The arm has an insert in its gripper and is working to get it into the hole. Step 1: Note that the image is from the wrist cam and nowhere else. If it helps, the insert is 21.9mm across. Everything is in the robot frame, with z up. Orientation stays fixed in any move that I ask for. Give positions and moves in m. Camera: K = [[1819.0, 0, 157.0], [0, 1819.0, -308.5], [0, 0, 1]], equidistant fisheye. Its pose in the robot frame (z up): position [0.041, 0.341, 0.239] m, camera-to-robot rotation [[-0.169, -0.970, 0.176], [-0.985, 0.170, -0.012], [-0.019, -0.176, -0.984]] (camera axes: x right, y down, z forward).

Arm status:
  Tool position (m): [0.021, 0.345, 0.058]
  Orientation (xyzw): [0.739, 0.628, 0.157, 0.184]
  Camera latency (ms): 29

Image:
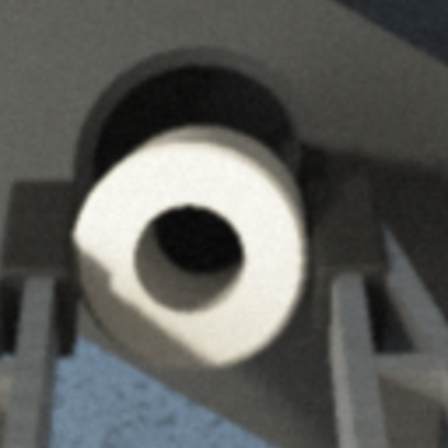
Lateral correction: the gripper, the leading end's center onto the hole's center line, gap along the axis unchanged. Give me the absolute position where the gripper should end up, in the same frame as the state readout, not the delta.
[0.027, 0.344, 0.058]
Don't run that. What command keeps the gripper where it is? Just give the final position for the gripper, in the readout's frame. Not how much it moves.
[0.021, 0.345, 0.058]
